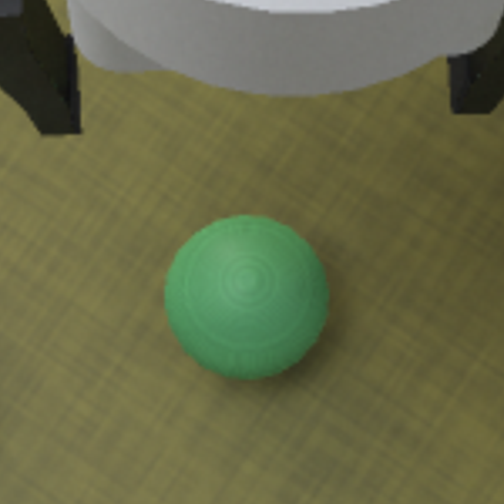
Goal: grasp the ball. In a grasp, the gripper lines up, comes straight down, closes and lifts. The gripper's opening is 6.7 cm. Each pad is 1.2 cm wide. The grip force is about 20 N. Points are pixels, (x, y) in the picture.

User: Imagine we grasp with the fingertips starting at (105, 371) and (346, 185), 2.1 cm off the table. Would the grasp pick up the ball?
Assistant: Yes.
